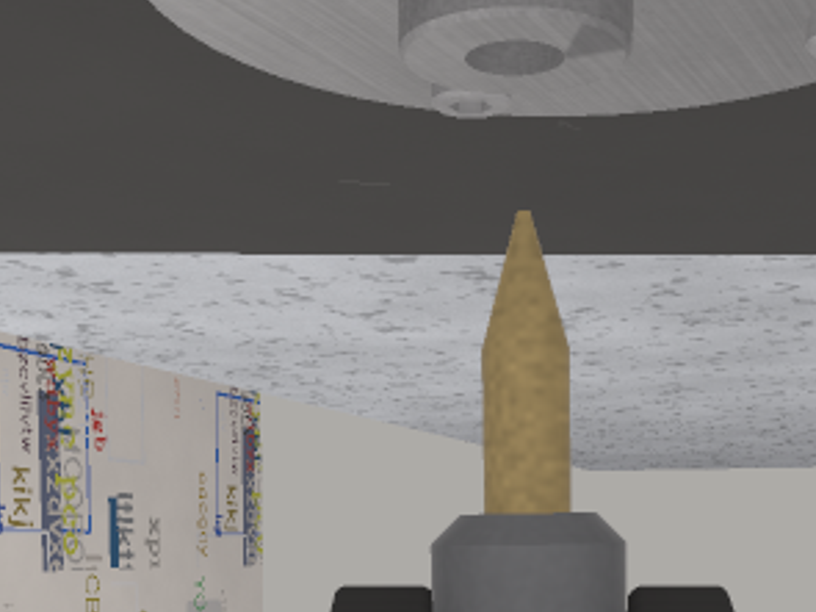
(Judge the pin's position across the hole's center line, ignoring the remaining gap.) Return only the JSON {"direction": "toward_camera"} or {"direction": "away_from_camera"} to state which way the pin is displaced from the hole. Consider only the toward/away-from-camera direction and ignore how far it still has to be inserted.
{"direction": "away_from_camera"}
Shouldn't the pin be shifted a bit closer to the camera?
Yes
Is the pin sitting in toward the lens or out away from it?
out
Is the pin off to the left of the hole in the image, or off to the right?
It's off to the right.
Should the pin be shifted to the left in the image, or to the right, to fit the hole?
It should be shifted to the left.
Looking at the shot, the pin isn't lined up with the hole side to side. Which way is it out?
Right
